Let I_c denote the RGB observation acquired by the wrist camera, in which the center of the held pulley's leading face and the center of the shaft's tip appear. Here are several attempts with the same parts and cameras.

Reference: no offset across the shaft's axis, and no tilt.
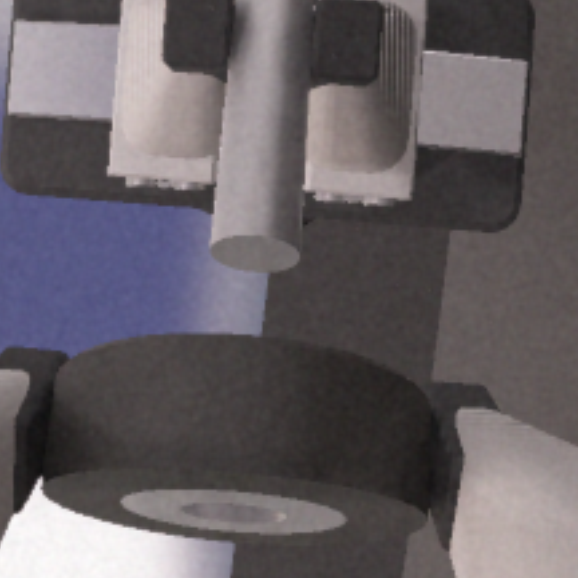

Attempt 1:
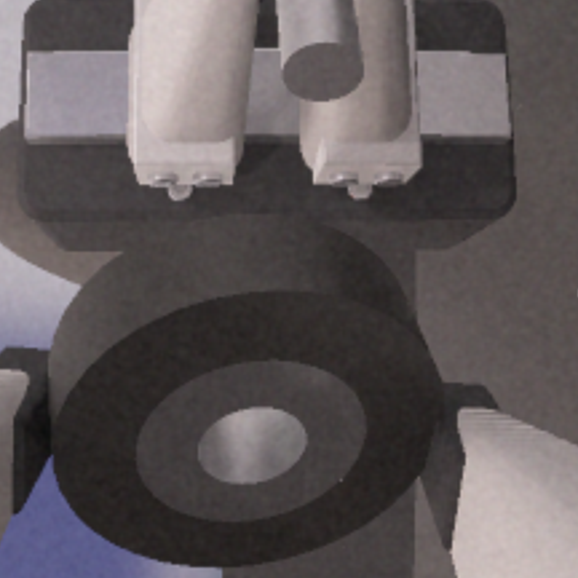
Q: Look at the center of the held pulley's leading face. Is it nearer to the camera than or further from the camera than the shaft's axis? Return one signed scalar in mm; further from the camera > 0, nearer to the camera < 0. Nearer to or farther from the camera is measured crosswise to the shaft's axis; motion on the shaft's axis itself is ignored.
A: 6.9
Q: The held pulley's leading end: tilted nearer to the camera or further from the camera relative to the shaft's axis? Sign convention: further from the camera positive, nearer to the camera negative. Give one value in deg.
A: 16
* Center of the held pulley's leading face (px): [232, 360]
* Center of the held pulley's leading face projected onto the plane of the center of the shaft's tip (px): [227, 124]
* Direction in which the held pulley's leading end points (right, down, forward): [-0.16, -0.59, 0.80]

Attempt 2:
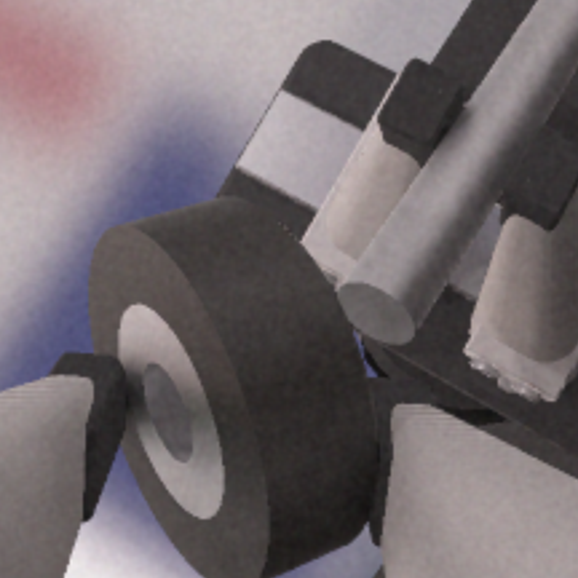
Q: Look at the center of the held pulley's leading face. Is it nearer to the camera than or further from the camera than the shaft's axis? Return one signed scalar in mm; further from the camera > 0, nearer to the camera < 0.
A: -0.1
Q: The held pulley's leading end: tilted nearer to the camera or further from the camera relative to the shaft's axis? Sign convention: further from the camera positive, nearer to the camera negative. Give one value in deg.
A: 6
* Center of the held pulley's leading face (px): [274, 374]
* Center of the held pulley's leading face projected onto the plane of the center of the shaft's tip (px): [337, 286]
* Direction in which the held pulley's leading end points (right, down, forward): [0.86, -0.26, 0.44]

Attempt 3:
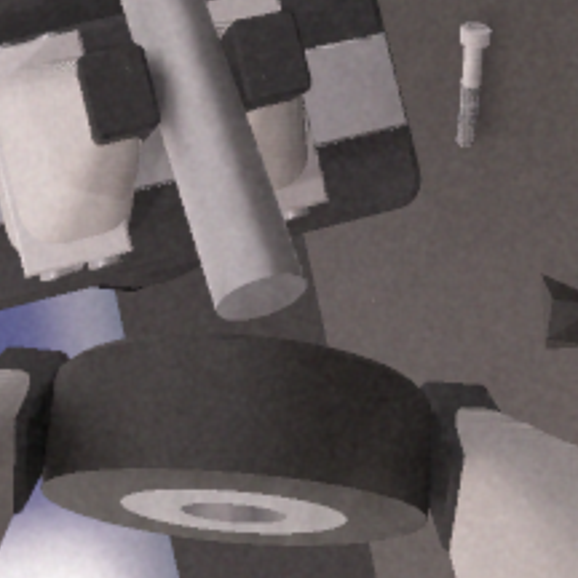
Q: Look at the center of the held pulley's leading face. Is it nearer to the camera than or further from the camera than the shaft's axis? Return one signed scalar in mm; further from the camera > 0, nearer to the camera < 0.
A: 2.4
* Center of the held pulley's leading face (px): [243, 394]
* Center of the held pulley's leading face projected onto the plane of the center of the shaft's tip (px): [220, 321]
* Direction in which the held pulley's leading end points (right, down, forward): [0.08, -0.91, 0.41]

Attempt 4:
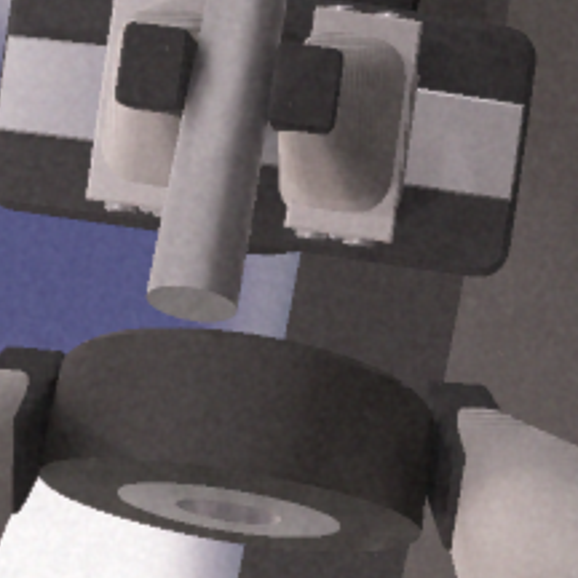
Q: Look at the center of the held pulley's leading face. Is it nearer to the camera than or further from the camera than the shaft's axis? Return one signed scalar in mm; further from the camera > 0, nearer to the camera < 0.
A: -0.5
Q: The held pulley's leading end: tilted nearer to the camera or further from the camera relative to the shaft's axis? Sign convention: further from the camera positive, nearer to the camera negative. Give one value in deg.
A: 0
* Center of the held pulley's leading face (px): [247, 394]
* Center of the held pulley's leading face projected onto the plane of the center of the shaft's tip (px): [259, 313]
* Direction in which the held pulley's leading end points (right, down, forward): [0.15, -0.90, 0.42]
